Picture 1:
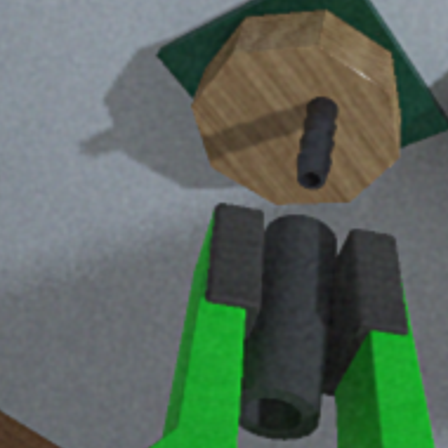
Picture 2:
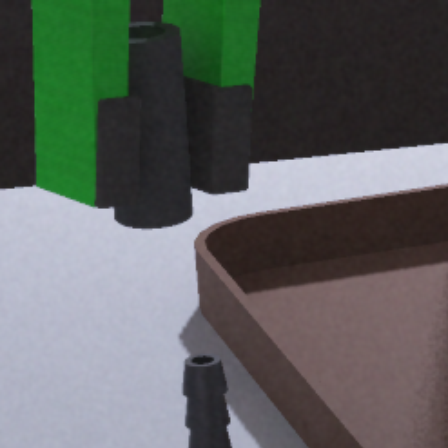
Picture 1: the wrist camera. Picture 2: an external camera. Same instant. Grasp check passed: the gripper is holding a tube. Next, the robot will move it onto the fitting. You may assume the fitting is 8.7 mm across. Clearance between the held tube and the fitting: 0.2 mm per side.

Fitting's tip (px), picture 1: [311, 179]
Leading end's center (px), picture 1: [300, 239]
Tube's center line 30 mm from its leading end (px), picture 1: [278, 384]
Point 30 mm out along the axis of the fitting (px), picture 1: [294, 285]
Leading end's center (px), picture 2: [154, 216]
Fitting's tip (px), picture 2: [202, 360]
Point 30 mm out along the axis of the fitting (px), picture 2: [189, 206]
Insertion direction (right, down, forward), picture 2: [0.06, 0.91, 0.40]
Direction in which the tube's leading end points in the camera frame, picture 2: [0.05, 0.91, 0.40]
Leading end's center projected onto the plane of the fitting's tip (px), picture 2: [165, 350]
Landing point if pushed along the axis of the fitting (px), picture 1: [315, 148]
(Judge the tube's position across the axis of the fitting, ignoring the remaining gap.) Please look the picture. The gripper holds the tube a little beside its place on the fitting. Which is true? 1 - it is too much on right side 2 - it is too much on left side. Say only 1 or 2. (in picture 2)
2
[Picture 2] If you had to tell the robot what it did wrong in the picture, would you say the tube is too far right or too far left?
I'd say it's too far left.
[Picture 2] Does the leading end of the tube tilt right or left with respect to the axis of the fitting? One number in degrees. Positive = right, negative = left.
-1
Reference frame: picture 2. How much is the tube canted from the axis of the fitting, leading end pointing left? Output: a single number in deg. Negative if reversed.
+1
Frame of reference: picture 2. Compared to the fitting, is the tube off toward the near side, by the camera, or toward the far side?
Toward the far side, 7 mm.
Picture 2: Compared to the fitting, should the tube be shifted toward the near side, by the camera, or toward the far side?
Toward the near side, 7 mm.
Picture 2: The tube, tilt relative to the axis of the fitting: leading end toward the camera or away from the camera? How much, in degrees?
0°
